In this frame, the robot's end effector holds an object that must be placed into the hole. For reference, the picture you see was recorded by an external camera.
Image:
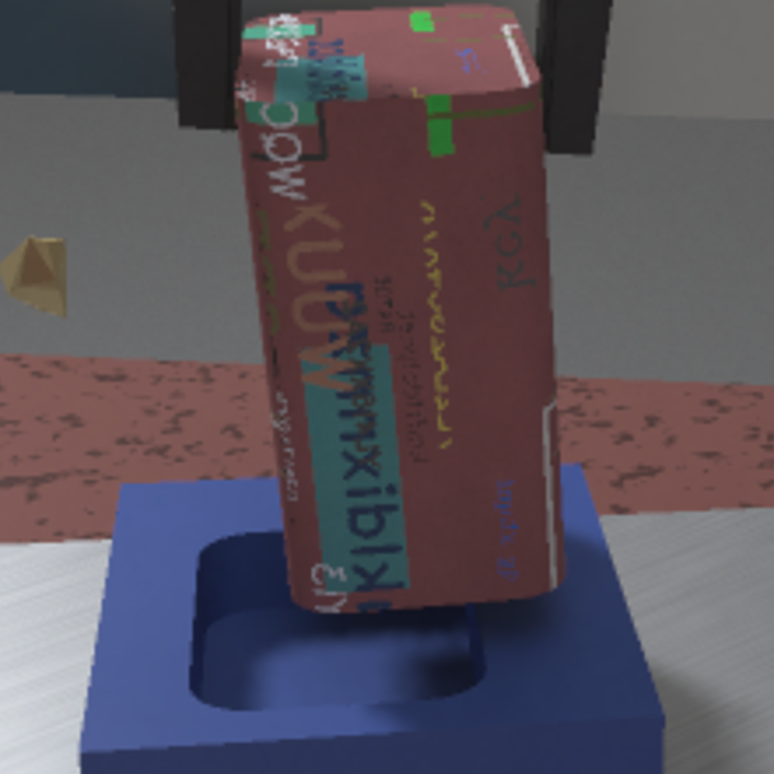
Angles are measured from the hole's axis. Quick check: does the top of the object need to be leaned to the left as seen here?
No.
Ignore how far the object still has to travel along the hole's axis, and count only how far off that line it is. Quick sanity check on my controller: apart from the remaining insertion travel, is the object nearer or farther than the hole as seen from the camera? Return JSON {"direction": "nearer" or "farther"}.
{"direction": "farther"}
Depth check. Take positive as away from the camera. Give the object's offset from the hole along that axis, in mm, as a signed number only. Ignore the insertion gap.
+8
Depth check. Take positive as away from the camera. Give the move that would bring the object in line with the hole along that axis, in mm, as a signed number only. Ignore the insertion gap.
-8
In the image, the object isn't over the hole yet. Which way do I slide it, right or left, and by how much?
Left, 13 mm
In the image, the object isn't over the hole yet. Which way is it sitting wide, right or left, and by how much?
Right, 13 mm
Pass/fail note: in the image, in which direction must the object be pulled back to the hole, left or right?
Left
